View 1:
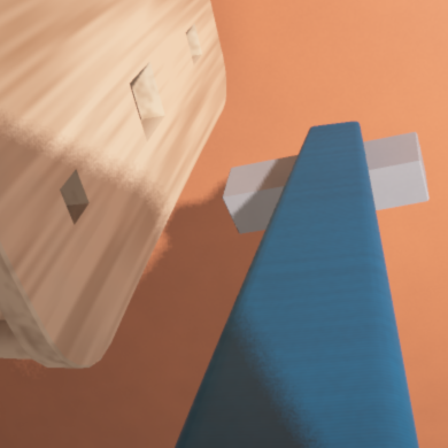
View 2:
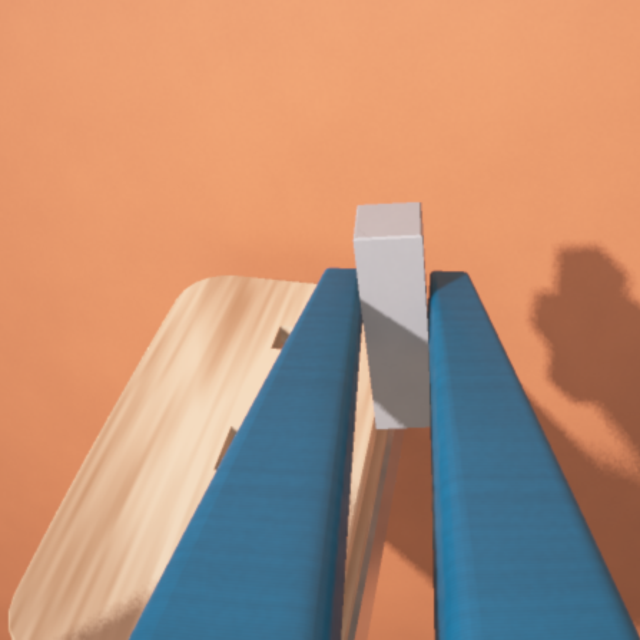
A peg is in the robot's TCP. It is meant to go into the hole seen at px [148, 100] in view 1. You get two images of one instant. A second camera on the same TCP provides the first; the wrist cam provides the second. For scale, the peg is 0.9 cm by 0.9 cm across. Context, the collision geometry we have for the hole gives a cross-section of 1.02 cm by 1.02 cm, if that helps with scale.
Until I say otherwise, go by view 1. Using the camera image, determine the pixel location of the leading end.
(234, 200)

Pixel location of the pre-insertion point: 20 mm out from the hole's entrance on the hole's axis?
(264, 82)

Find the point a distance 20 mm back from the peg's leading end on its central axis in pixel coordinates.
(337, 182)

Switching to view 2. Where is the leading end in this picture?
(404, 409)

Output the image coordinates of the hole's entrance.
(251, 451)

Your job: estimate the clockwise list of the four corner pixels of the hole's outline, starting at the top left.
(231, 425), (287, 434), (273, 479), (213, 469)

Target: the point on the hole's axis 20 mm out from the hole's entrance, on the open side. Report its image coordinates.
(237, 362)

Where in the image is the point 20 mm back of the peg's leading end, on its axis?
(396, 312)

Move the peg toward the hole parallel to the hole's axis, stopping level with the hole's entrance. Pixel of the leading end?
(403, 441)

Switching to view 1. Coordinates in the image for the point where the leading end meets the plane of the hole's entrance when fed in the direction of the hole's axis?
(196, 204)

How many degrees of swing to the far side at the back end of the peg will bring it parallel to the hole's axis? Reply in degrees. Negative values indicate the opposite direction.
3.3

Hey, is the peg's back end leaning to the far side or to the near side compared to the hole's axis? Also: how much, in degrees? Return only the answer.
3.3 degrees to the near side

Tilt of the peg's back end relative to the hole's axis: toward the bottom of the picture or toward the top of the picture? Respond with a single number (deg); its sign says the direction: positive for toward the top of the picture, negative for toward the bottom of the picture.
4.1

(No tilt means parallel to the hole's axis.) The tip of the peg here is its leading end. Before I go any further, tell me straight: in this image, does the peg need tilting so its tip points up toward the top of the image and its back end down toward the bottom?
Yes

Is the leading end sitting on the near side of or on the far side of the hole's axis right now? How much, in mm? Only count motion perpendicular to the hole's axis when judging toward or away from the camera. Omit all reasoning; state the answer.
16.8 mm to the far side

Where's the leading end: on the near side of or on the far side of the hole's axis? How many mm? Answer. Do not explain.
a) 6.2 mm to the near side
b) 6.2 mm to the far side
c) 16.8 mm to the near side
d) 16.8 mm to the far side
d

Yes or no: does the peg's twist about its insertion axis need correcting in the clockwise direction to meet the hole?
Yes

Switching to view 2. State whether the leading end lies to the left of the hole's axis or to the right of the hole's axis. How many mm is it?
25.6 mm right
